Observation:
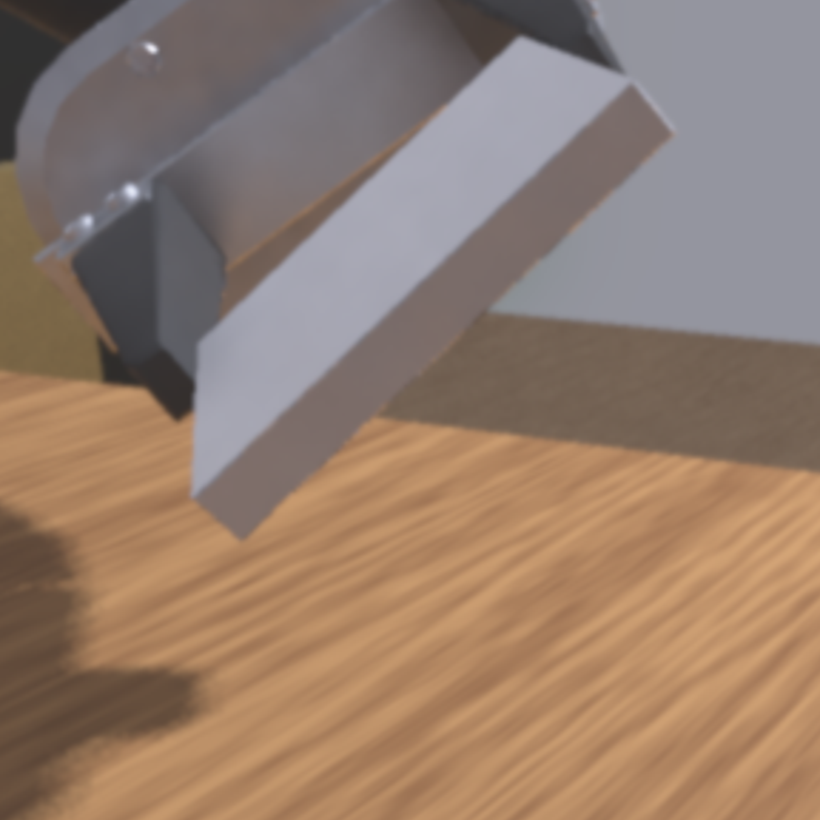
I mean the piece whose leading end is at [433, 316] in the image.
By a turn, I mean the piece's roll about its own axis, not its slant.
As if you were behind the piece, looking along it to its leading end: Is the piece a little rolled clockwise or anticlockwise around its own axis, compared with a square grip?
clockwise
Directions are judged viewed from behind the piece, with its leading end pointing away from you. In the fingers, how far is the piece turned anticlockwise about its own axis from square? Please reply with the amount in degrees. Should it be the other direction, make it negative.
-7
